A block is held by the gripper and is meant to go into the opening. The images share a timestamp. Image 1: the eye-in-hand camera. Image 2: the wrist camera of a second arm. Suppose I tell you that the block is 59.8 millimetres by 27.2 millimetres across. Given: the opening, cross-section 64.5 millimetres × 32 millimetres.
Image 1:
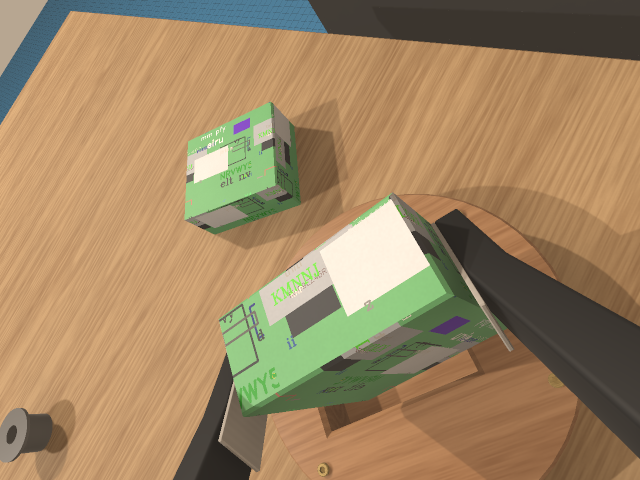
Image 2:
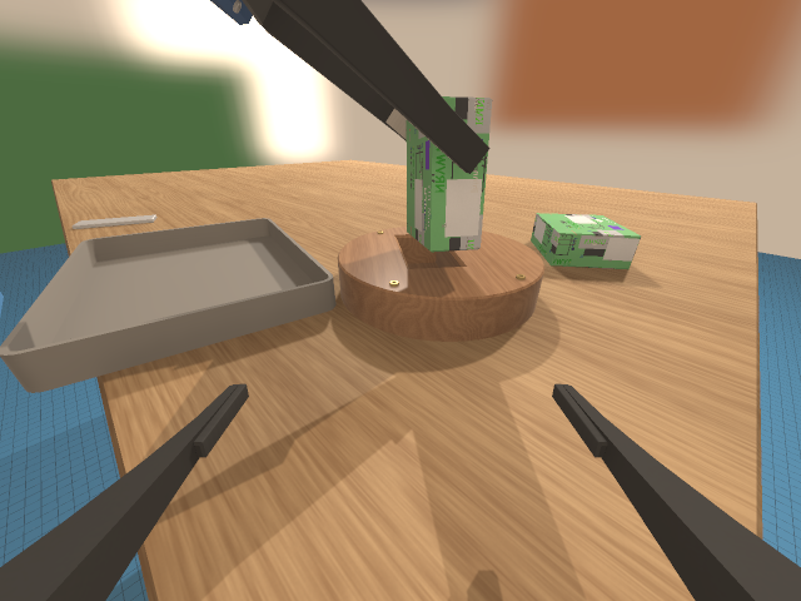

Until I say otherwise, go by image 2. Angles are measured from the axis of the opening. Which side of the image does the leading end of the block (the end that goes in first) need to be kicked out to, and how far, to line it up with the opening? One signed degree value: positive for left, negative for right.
2°
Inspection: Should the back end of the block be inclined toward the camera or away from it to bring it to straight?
The back end should be inclined 7° toward the camera.
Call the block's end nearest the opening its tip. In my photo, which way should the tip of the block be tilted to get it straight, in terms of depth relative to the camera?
Away from the camera
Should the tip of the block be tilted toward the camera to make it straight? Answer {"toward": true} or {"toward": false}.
{"toward": false}
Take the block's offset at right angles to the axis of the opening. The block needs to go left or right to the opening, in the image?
Left
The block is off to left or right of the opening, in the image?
Right
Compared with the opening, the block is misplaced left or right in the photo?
Right
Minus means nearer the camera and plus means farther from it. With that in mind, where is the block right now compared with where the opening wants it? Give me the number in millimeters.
-19.9 mm
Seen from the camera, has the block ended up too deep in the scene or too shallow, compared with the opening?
Too shallow
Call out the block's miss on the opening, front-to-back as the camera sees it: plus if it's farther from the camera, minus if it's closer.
-19.9 mm
